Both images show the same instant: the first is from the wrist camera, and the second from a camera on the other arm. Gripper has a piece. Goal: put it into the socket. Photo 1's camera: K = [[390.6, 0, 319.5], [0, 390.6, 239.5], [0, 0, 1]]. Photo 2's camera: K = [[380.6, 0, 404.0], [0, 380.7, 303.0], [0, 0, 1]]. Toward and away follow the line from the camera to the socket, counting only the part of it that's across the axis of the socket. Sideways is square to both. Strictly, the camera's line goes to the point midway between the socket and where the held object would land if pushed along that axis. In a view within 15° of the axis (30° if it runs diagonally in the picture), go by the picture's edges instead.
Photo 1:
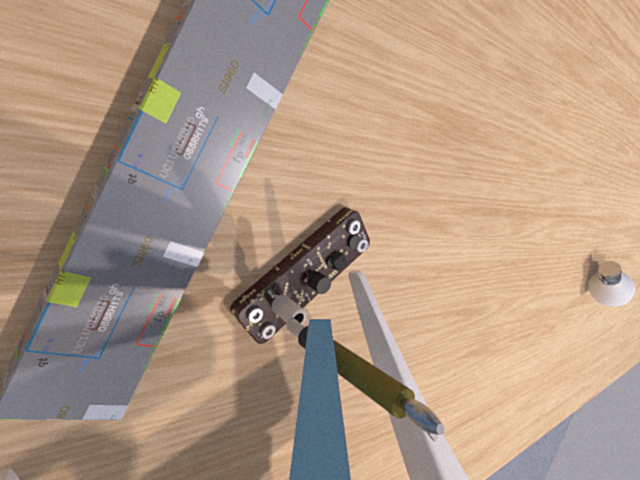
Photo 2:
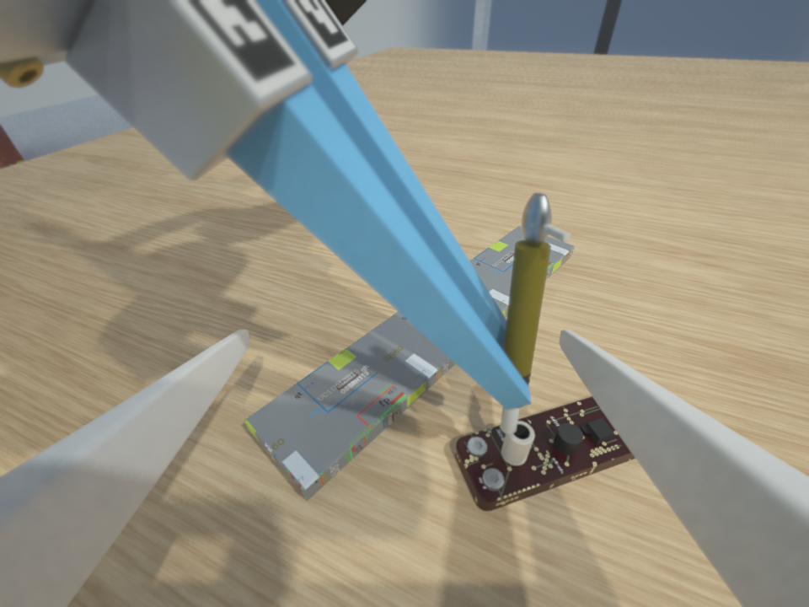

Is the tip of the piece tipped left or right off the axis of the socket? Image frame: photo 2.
right
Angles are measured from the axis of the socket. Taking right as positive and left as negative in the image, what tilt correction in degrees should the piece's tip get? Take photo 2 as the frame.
-6°
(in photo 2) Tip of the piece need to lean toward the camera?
No
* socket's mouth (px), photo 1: (298, 319)
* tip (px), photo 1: (291, 324)
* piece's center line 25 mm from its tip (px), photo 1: (333, 354)
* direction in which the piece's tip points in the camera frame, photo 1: [-0.54, -0.16, 0.82]
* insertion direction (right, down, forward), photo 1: [-0.59, -0.33, 0.73]
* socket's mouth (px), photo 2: (521, 431)
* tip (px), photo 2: (508, 428)
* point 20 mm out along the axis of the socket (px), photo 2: (536, 386)
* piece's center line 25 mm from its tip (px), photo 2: (518, 353)
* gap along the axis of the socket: 1.0 mm
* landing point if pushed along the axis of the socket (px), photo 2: (507, 430)
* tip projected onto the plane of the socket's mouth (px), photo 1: (289, 323)
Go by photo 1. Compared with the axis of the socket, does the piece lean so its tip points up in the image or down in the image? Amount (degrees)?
down, 4°
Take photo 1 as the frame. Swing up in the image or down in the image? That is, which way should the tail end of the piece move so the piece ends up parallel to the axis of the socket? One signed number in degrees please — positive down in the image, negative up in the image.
4
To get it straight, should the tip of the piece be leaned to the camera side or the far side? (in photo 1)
Lean it 11° to the camera side.
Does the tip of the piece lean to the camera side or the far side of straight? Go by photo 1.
It leans to the far side, by 11°.
